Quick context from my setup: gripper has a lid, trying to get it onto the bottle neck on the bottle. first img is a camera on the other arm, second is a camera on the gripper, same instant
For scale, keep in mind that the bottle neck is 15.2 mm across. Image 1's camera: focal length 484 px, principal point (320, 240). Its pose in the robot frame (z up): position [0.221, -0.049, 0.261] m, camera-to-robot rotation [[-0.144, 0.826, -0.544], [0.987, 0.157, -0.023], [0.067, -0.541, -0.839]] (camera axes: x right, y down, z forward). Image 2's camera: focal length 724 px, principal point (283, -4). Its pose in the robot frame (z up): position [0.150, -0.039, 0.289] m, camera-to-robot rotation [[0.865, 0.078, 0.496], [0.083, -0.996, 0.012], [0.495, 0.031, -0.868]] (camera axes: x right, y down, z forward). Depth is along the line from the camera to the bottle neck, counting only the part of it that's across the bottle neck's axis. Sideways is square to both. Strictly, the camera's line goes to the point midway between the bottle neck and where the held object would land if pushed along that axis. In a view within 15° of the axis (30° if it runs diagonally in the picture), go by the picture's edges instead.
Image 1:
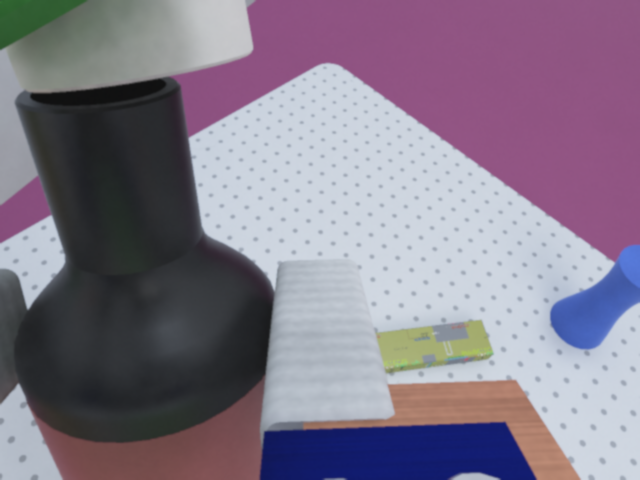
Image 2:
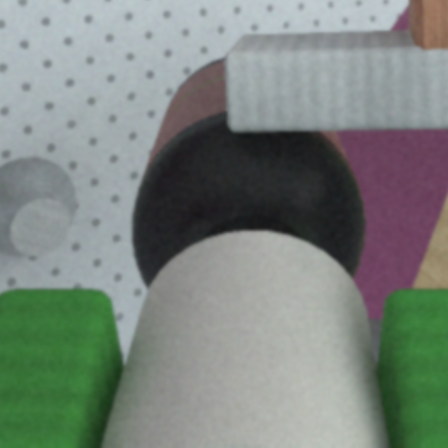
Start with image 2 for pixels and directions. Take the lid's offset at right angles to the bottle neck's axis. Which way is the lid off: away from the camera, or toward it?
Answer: toward

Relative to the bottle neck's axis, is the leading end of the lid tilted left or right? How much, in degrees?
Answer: right, 4°

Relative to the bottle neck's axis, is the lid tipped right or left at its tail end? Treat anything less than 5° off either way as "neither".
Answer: neither

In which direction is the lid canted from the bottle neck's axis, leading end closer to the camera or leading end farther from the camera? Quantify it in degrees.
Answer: closer, 7°

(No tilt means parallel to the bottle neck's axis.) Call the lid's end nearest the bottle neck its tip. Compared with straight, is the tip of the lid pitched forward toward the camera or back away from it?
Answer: The tip is pitched forward toward the camera.
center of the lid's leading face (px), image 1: (144, 68)
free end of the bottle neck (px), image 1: (100, 88)
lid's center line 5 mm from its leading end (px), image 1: (128, 11)
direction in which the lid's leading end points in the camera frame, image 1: [0.12, 0.88, 0.46]
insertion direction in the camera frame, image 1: [0.01, 0.86, 0.51]
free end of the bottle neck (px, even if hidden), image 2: (254, 364)
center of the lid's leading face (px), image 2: (254, 331)
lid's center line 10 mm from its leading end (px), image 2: (249, 417)
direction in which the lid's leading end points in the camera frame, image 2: [0.00, -0.24, 0.97]
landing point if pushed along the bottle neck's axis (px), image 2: (253, 319)
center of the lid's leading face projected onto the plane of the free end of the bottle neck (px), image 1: (147, 87)

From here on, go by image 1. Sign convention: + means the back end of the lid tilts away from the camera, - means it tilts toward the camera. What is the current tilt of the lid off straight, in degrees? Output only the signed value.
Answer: +6
